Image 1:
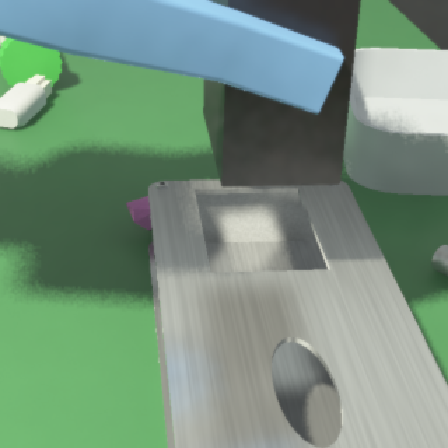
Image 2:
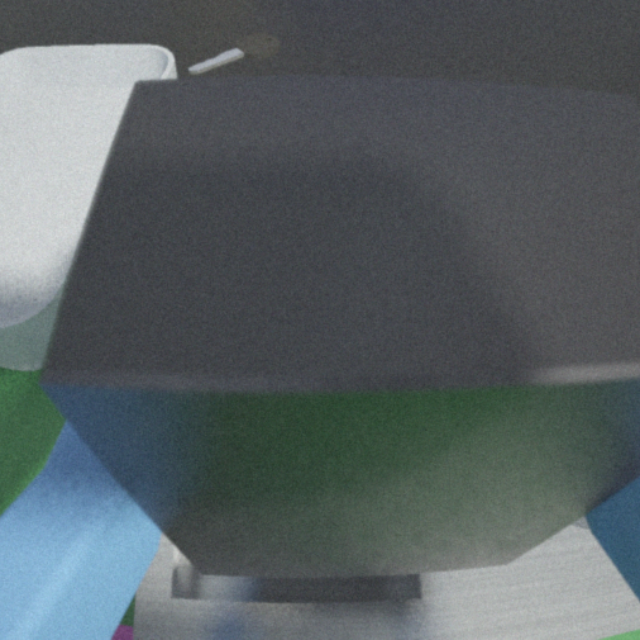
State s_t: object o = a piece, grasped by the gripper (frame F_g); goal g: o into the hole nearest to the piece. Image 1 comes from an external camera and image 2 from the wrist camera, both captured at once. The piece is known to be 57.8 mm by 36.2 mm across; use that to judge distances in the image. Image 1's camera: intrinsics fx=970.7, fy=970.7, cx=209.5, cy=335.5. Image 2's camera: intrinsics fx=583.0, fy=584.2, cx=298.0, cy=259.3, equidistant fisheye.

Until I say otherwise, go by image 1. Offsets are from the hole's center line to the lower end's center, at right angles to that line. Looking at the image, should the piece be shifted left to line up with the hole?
Yes
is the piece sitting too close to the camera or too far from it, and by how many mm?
too close to the camera, 11.5 mm
